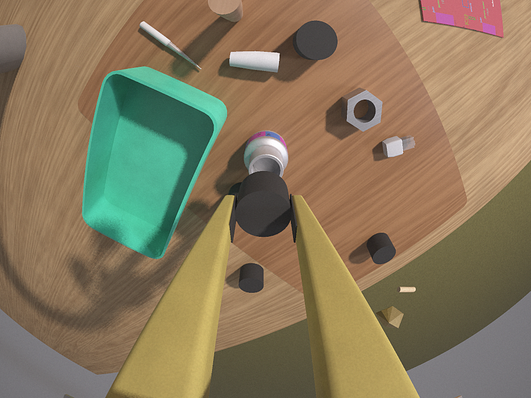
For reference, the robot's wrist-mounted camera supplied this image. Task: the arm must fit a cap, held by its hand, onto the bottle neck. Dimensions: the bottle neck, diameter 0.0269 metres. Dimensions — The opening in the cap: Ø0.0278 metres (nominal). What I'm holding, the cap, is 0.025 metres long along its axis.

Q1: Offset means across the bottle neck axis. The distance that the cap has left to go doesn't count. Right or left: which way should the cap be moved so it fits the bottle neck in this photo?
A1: right

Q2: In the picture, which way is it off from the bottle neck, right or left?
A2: left

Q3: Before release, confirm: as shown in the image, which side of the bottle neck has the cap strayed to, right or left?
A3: Left
